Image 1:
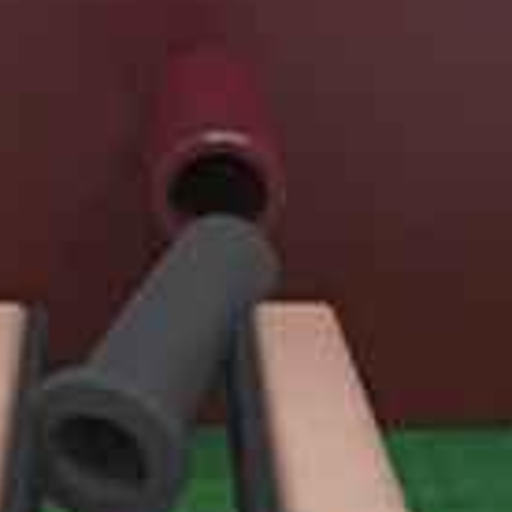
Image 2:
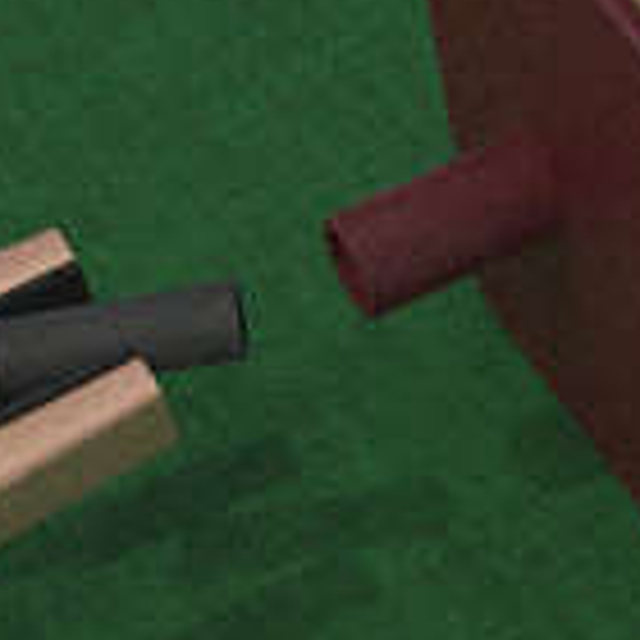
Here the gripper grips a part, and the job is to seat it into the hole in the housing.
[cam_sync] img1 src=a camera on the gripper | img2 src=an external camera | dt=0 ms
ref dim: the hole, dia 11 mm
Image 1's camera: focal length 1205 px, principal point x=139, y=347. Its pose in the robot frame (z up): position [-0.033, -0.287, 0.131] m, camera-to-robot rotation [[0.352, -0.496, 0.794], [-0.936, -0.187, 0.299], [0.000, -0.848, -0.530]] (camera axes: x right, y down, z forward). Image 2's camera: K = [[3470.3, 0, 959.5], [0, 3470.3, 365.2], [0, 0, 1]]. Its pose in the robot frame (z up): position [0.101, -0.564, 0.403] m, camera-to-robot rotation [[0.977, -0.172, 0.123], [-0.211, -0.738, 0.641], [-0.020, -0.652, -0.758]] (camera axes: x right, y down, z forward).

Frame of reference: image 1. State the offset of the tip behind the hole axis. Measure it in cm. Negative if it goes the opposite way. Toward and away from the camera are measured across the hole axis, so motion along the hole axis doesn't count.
0.0
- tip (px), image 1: x=225, y=263
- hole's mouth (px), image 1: x=217, y=198
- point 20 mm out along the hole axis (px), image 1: x=229, y=288
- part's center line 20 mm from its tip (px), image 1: x=156, y=369
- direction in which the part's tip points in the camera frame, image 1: [0.35, -0.51, 0.79]
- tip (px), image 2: x=241, y=318
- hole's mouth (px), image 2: x=347, y=270
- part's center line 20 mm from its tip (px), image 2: x=82, y=346
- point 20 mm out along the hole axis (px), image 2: x=204, y=335
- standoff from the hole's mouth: 1.5 cm
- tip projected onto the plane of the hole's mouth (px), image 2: x=347, y=270
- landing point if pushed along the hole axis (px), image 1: x=217, y=198
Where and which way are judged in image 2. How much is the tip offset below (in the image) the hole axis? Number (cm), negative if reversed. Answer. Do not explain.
0.0
